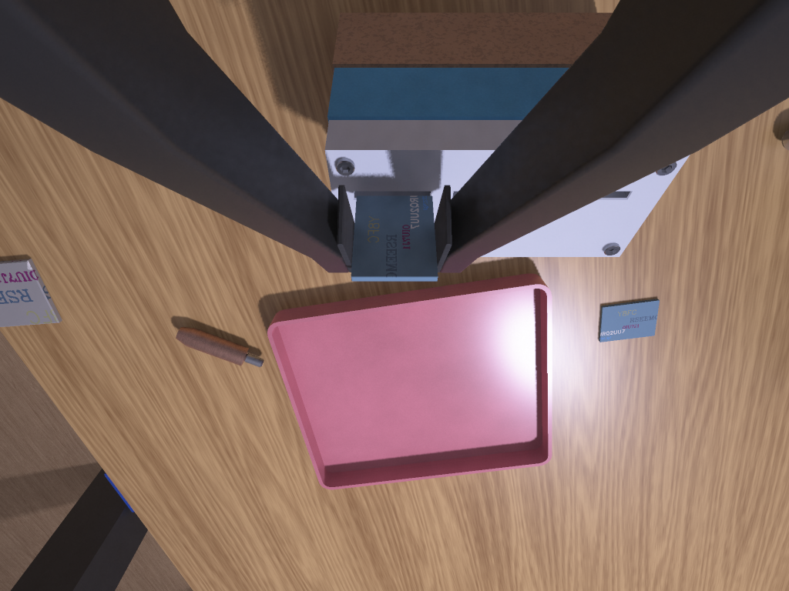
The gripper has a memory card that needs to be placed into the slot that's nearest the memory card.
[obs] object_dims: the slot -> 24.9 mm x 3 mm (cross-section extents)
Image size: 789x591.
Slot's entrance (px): (392, 195)
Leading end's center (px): (394, 198)
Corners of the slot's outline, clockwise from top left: (353, 191), (430, 191), (430, 198), (354, 198)
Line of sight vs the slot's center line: 43°
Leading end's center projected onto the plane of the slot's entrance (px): (394, 192)
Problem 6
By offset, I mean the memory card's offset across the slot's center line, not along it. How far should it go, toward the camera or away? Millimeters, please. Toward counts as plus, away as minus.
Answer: -1 mm
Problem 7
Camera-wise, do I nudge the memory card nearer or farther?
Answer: farther
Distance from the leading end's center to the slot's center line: 2 mm
